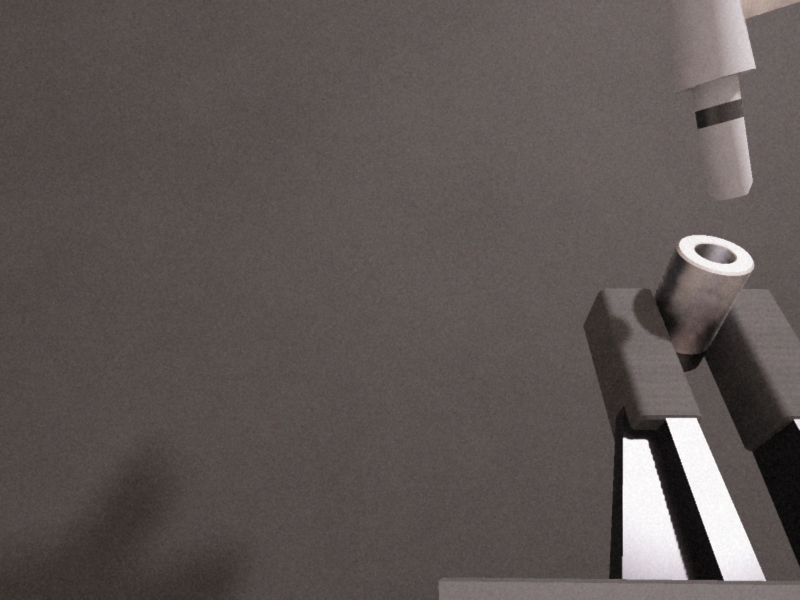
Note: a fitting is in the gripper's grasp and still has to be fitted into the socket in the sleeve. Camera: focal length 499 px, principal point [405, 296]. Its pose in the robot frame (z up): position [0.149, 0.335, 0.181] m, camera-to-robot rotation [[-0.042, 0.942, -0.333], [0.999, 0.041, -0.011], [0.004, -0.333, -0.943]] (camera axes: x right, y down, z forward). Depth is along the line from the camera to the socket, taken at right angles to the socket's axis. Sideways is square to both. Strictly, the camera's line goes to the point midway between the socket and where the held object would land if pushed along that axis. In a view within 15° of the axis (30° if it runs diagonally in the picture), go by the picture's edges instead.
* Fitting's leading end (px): [731, 196]
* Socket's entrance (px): [715, 252]
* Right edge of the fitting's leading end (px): [747, 193]
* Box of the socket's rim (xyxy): [694, 242, 736, 263]
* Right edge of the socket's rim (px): [736, 259]
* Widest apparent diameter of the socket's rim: 43 px
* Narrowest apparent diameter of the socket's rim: 18 px
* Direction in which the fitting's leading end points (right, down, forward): [0.26, 0.95, 0.18]
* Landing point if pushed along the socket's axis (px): [702, 257]
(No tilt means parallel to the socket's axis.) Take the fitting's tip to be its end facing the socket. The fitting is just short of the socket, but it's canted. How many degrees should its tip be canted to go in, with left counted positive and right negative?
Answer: +29.8°
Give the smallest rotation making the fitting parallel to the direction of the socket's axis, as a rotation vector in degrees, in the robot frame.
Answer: [-15, 27, -10]
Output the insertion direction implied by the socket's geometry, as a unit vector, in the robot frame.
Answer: [0.53, 0.00, -0.85]
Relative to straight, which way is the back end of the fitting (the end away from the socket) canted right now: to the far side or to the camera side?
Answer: Far side
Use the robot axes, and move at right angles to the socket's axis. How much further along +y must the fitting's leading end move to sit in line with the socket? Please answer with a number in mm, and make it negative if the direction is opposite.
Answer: +3
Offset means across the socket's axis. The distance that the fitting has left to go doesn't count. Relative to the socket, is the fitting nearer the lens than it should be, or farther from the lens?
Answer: Nearer
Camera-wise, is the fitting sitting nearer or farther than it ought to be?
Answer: nearer
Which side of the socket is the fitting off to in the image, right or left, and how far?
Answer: Left, 1 mm
